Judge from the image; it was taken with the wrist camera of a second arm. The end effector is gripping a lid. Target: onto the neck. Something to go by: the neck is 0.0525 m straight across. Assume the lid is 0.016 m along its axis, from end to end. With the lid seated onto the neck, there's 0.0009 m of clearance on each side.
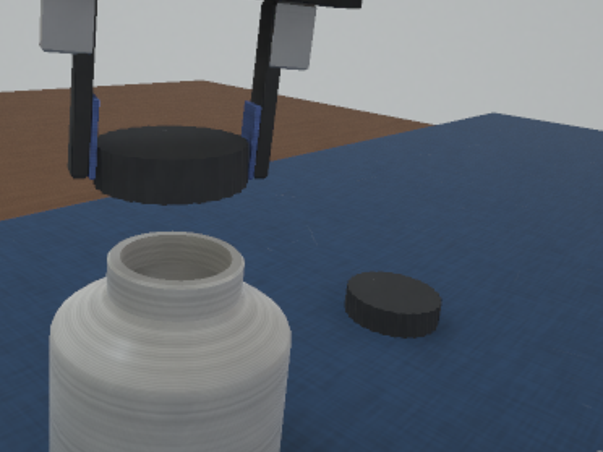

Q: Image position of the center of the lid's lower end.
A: (171, 180)
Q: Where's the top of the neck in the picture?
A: (176, 255)
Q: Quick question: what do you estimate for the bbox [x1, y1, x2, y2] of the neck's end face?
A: [110, 231, 241, 285]
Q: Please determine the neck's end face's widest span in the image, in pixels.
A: 132 px
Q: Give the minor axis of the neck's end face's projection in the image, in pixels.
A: 54 px
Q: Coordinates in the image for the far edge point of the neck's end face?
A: (177, 231)
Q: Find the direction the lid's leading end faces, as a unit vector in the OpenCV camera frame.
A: [-0.03, 0.97, 0.24]
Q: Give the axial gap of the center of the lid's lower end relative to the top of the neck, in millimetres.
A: 28.2 mm
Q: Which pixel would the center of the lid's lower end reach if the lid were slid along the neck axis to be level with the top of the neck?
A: (168, 249)
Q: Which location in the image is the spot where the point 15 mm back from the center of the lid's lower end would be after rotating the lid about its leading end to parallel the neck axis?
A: (173, 142)
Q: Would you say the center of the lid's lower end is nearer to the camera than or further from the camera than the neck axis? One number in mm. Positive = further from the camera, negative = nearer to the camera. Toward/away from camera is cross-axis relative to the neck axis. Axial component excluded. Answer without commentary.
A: 5.3
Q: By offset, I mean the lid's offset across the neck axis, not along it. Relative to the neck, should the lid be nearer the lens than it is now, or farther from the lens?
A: Nearer
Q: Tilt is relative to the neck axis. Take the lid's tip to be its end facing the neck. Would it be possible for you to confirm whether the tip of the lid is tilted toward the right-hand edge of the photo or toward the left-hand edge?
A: It is tilted toward the right-hand edge.
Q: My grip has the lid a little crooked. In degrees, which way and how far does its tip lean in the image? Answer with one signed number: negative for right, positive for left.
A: -2°
